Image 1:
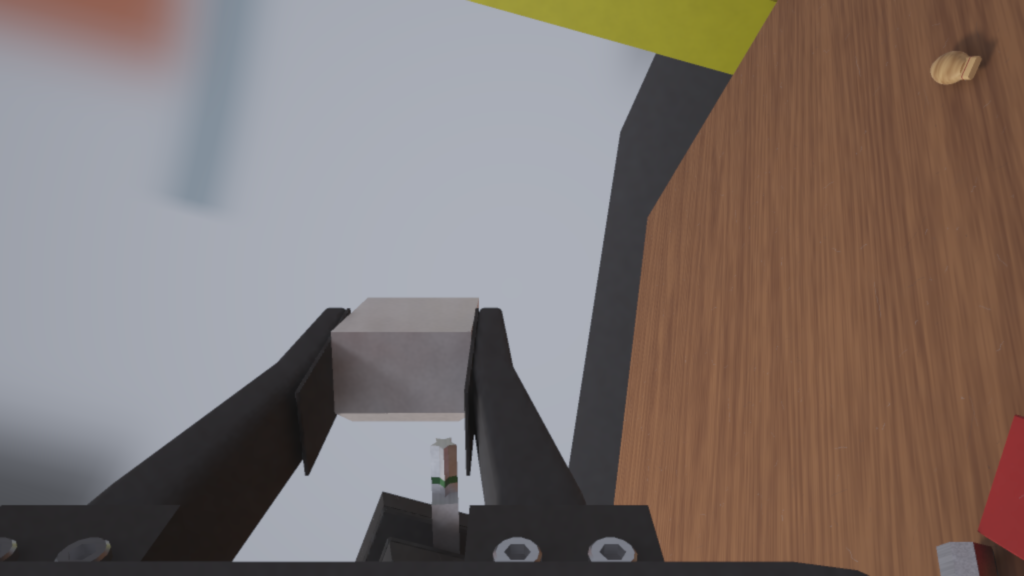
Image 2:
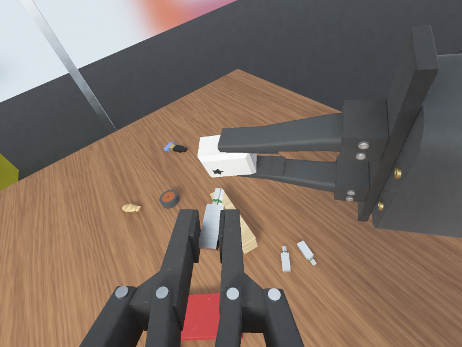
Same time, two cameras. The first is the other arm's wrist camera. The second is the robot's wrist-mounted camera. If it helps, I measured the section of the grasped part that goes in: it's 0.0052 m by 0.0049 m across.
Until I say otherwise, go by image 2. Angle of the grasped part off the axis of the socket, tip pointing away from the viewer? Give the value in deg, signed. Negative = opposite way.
-2

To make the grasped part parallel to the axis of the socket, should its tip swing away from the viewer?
Yes

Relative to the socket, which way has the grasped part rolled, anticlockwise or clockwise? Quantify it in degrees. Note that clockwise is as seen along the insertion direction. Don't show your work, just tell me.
Clockwise, 5°

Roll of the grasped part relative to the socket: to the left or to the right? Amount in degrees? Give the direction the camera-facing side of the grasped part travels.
Right, 5°

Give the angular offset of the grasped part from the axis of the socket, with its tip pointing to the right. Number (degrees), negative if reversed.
6
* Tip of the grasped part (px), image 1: (443, 442)
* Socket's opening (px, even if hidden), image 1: (436, 385)
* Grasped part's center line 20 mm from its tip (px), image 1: (446, 531)
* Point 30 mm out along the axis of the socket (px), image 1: (439, 527)
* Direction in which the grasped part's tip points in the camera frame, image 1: [0.00, -0.96, -0.28]
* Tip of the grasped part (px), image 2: (219, 189)
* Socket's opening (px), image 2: (217, 171)
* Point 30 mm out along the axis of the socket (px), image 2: (213, 220)
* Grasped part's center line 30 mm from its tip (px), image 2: (209, 241)
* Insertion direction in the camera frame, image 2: [0.06, -0.87, 0.50]
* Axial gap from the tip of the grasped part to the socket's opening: 11.1 mm
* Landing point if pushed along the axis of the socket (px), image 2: (221, 172)
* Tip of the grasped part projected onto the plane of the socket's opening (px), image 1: (442, 388)
